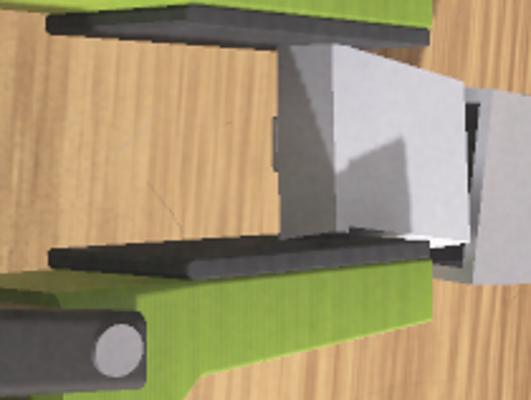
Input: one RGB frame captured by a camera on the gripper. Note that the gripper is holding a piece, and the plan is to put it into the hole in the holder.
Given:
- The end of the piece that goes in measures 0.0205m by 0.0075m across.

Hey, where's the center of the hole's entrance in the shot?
(446, 182)
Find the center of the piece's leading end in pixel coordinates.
(444, 165)
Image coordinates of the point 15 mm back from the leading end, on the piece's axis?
(364, 149)
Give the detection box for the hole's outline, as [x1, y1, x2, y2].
[414, 98, 480, 268]
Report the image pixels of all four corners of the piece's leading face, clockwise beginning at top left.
(417, 91), (465, 82), (471, 242), (422, 249)
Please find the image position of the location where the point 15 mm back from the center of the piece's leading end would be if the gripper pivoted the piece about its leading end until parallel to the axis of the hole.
(358, 157)
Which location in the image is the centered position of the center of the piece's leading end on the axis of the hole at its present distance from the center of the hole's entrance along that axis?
(441, 182)
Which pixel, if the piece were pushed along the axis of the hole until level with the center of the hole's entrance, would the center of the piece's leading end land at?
(449, 166)
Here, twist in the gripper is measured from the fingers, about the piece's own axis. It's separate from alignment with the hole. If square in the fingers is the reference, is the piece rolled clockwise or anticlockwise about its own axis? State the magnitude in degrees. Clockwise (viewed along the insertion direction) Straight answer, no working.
8.7° anticlockwise
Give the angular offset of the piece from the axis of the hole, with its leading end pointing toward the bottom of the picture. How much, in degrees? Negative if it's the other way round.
4.0
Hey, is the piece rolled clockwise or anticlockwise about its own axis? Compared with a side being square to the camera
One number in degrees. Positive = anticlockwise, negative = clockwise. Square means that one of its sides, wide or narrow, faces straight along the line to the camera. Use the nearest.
17.7
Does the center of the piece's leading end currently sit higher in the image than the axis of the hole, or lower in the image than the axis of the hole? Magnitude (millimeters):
2 mm higher
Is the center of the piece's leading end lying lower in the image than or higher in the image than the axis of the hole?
Higher
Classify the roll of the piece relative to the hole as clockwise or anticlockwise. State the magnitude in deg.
13.5° anticlockwise
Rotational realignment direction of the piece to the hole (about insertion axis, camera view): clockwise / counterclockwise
clockwise
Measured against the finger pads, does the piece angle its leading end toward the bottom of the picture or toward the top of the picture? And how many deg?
8.1° down
